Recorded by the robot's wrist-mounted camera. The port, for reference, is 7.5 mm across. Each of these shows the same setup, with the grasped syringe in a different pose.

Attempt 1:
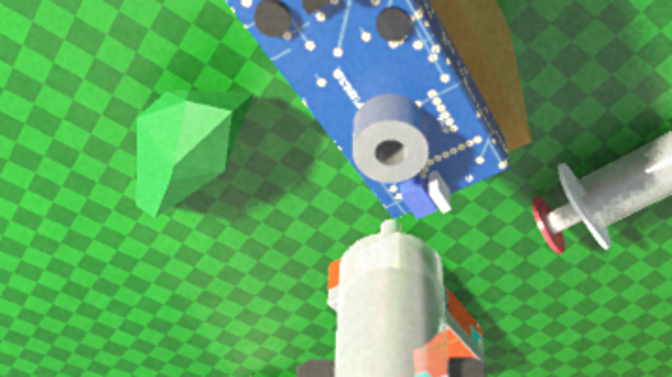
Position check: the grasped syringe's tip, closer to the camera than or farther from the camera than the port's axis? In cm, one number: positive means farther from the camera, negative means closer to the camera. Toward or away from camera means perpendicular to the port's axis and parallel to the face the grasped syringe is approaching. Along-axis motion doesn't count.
-0.43
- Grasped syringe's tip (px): (391, 226)
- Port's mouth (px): (390, 152)
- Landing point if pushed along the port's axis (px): (390, 137)
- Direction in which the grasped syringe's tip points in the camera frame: [-0.01, -0.79, 0.61]

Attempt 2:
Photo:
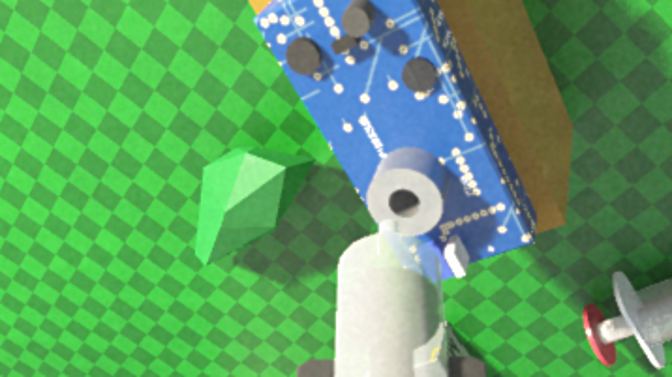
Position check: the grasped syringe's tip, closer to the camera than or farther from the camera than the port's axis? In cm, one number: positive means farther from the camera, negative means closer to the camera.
-0.61
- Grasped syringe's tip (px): (389, 226)
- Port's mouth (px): (404, 203)
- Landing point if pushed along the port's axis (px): (407, 179)
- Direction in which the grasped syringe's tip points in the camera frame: [-0.02, -0.79, 0.61]

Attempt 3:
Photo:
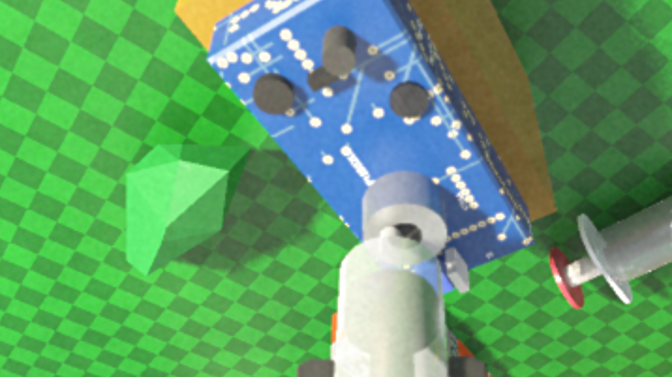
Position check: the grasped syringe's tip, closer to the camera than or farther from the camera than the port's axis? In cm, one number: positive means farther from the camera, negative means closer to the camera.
-0.17
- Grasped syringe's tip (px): (390, 234)
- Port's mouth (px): (404, 236)
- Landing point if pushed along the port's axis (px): (390, 230)
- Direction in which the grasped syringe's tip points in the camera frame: [-0.01, -0.75, 0.66]

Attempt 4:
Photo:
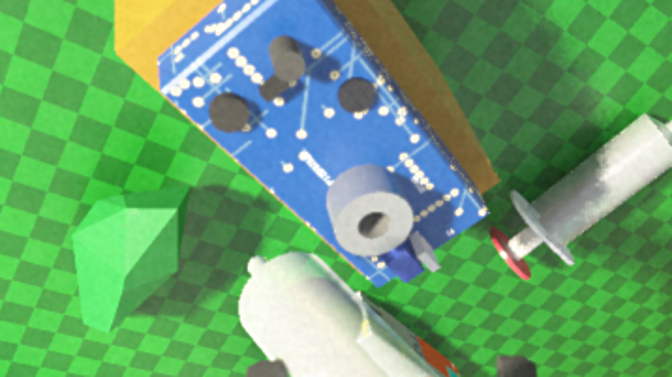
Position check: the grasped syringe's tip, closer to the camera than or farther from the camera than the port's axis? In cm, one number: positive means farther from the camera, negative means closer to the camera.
-0.61
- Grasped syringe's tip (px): (257, 264)
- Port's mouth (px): (374, 225)
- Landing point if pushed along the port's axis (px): (251, 234)
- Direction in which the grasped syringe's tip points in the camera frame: [-0.57, -0.57, 0.59]

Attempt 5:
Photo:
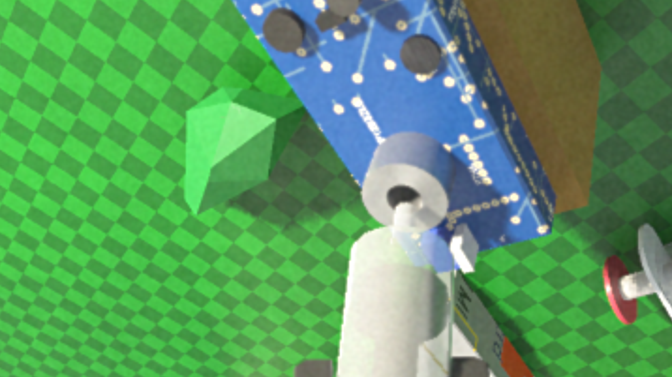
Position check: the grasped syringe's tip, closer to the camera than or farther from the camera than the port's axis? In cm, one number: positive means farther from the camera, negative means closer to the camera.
0.02
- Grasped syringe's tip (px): (406, 209)
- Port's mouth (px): (404, 199)
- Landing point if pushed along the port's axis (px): (409, 202)
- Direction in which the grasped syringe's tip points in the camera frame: [0.06, -0.86, 0.50]

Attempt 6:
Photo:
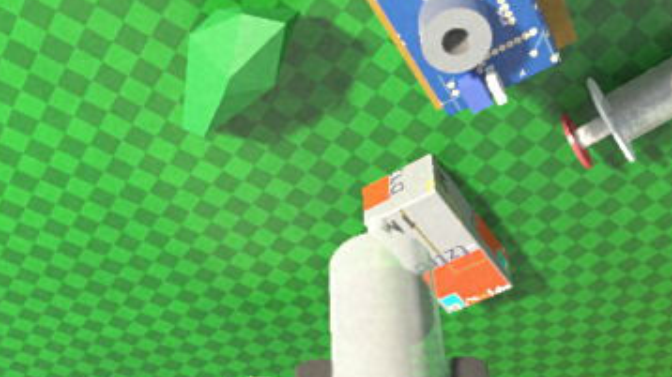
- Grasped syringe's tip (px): (377, 223)
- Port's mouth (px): (456, 41)
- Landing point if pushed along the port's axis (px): (370, 51)
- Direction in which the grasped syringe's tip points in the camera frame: [-0.07, -0.80, 0.59]

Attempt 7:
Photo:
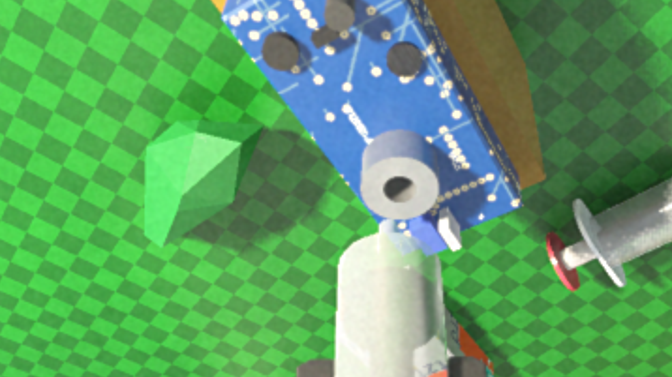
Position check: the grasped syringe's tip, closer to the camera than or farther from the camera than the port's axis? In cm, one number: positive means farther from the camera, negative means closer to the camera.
-0.55
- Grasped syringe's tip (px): (389, 226)
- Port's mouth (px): (399, 189)
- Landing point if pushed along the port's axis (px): (390, 169)
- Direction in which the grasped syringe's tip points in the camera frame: [-0.02, -0.79, 0.61]

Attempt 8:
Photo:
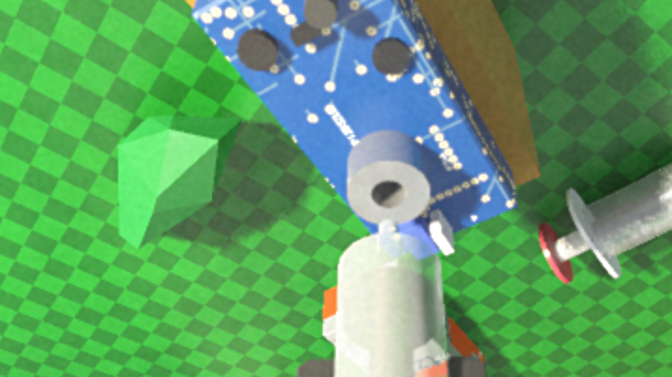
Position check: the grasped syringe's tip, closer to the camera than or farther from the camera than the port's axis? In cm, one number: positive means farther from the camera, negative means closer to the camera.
0.00
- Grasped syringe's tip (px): (389, 226)
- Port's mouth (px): (388, 194)
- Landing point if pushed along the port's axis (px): (388, 194)
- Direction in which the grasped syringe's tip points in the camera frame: [-0.02, -0.79, 0.61]
